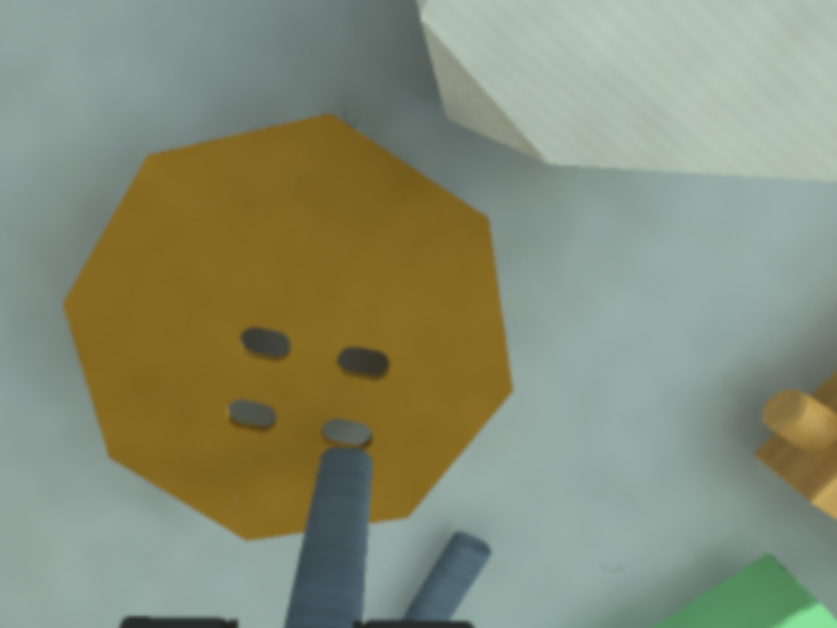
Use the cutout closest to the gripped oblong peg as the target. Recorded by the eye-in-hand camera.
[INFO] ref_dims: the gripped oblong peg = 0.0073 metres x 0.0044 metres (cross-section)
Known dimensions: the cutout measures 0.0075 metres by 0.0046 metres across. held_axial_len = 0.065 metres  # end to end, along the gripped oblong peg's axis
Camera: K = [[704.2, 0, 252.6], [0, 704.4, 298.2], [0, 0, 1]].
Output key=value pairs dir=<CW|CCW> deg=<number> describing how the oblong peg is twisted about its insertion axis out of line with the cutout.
dir=CCW deg=11

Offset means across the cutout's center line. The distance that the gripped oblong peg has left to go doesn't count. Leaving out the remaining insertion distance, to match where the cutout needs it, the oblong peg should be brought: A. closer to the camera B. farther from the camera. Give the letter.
A

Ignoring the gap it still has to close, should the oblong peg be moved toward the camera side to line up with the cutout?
Yes

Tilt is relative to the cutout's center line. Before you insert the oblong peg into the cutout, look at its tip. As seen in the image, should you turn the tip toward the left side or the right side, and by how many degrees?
The left side, 6 degrees

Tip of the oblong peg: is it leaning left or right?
Right.

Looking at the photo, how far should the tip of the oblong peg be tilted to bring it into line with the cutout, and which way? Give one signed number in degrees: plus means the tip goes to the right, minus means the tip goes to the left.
-6°

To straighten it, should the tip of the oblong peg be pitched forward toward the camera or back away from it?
The tip should be pitched forward toward the camera.
